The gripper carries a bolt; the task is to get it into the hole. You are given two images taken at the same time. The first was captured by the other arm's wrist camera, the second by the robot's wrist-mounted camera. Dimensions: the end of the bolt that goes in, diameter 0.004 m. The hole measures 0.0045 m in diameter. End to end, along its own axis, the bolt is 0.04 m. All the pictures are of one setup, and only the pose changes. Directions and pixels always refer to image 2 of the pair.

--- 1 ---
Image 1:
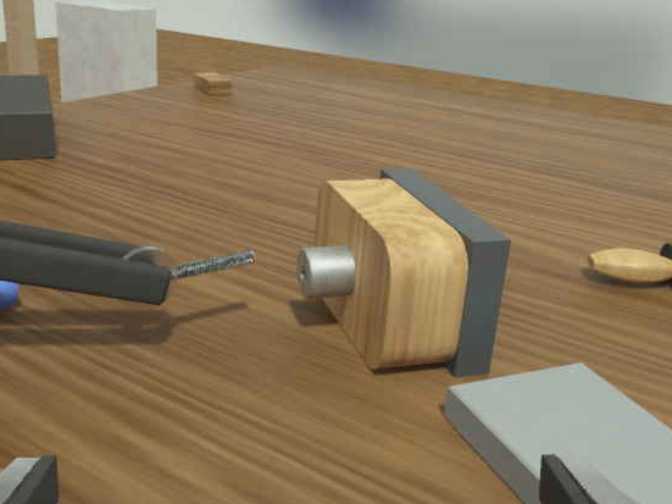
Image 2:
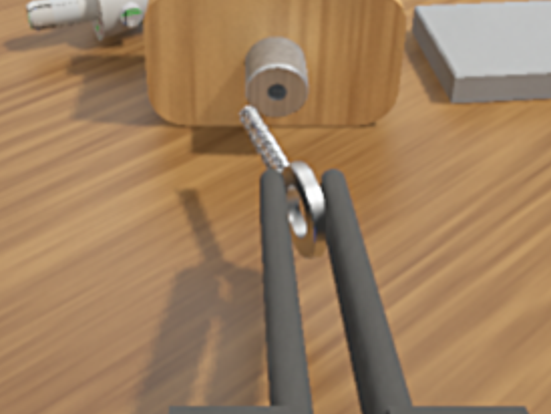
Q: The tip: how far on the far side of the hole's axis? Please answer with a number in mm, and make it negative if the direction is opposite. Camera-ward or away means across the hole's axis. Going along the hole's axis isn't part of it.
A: -3
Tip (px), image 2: (247, 114)
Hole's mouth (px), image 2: (277, 92)
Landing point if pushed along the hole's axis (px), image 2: (247, 80)
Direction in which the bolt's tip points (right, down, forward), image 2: [-0.30, -0.50, 0.81]

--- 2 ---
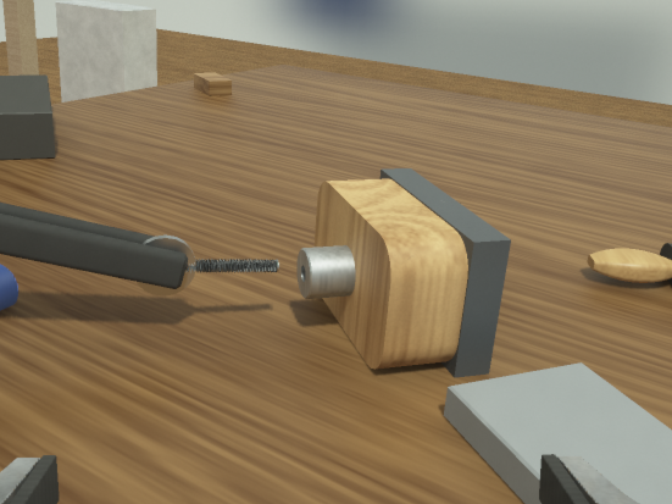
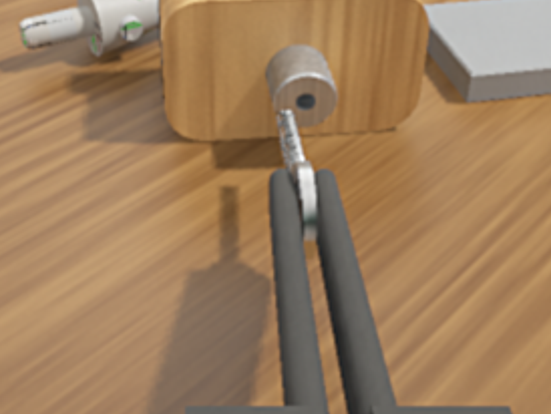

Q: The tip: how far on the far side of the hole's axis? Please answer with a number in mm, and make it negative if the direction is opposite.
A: -2
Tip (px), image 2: (285, 117)
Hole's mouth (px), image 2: (305, 102)
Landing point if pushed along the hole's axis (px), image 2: (281, 101)
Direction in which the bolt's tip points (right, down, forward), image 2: [-0.05, -0.47, 0.88]

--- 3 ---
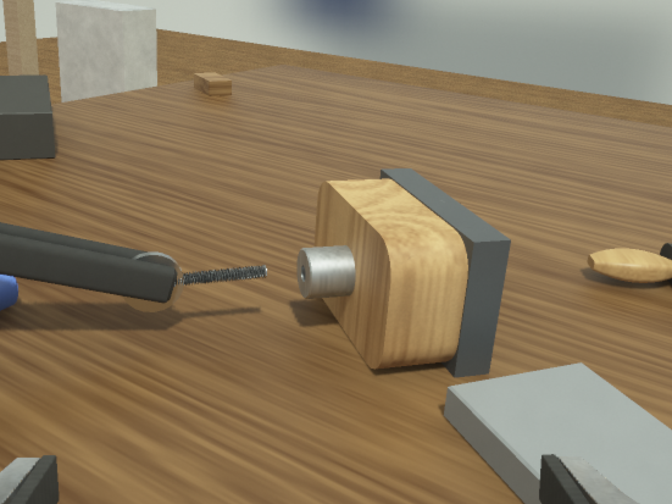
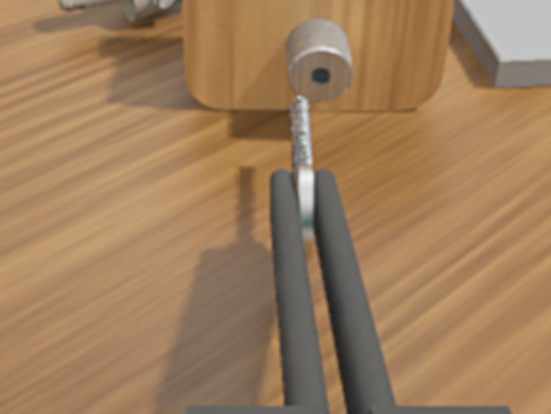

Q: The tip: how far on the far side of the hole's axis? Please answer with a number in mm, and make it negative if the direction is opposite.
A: 0
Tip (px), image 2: (300, 104)
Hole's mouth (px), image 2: (320, 76)
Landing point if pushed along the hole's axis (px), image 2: (297, 79)
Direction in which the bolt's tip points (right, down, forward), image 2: [0.04, -0.58, 0.82]

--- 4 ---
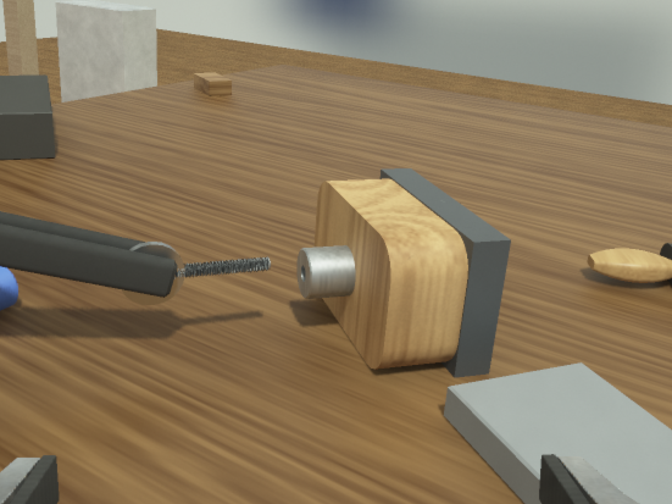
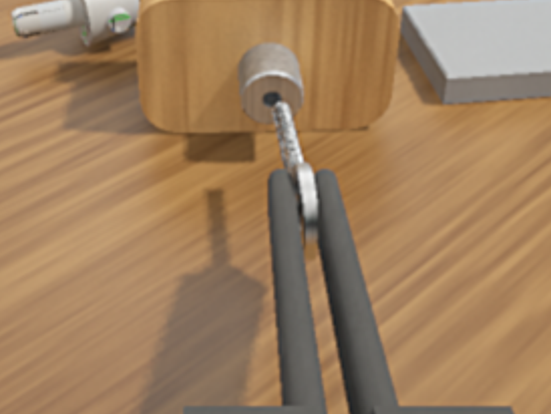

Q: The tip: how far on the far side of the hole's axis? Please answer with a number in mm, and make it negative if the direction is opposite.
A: -4
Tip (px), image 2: (281, 110)
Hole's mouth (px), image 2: (272, 99)
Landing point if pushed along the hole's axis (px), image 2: (277, 83)
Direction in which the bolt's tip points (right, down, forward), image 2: [-0.08, -0.53, 0.84]

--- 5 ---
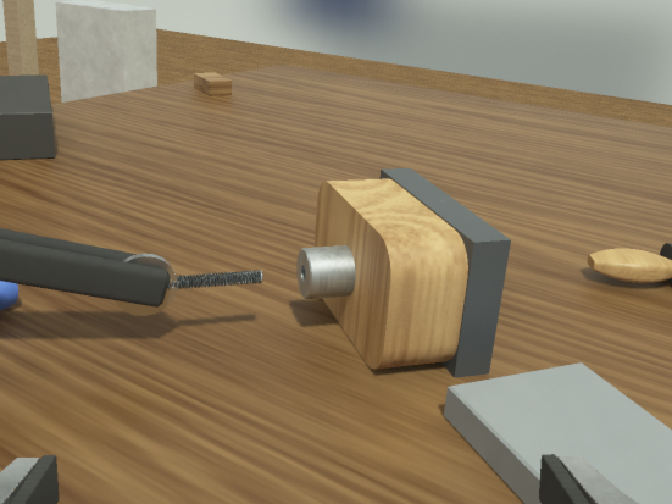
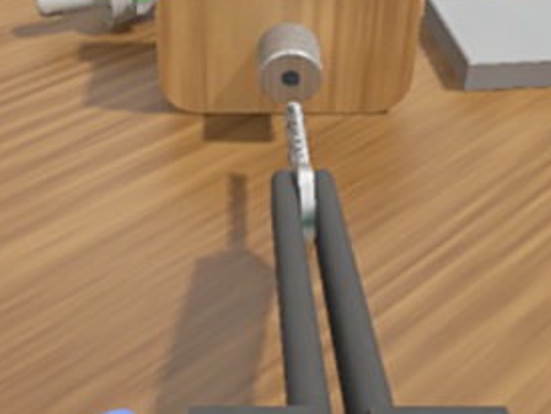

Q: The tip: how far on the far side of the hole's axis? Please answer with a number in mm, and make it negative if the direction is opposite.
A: 0
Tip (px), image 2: (293, 110)
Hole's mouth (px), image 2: (290, 79)
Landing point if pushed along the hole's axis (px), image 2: (290, 79)
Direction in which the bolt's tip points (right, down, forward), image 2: [0.00, -0.53, 0.85]

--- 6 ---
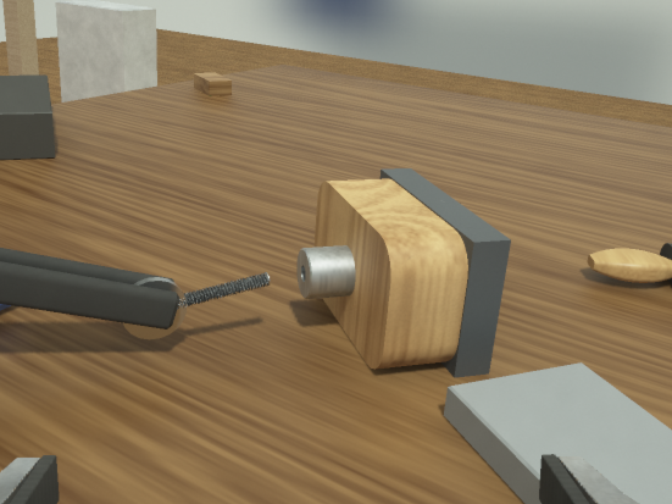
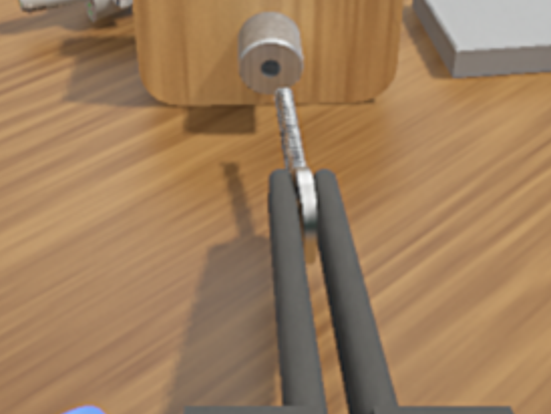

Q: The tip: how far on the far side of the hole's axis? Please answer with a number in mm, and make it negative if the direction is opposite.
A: 0
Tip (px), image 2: (283, 94)
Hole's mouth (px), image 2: (270, 68)
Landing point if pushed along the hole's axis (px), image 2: (281, 67)
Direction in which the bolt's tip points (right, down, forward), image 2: [-0.07, -0.66, 0.75]
